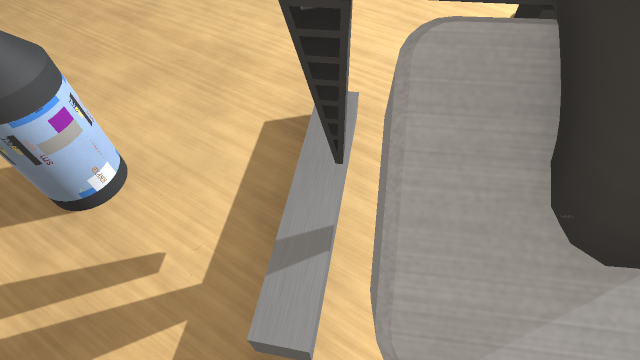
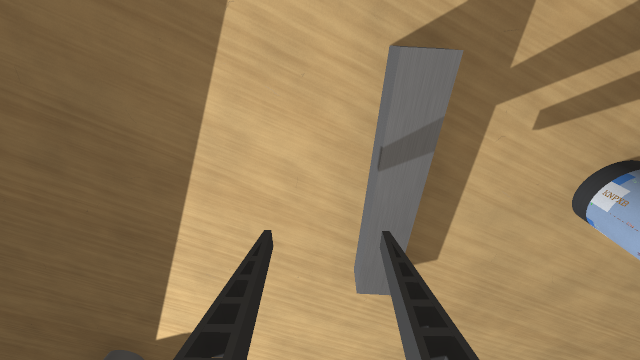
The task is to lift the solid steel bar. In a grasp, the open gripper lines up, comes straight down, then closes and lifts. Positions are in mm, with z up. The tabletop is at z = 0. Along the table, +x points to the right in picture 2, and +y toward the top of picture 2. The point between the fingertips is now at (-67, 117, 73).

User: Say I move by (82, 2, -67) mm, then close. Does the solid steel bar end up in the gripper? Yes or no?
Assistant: No

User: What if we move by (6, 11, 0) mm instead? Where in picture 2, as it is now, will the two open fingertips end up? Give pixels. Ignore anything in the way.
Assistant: (279, 225) and (392, 225)

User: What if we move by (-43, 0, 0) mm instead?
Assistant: (206, 237) and (313, 238)

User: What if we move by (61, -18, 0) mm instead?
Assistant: (363, 260) and (468, 261)

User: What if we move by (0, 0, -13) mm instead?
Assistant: (275, 225) and (377, 226)
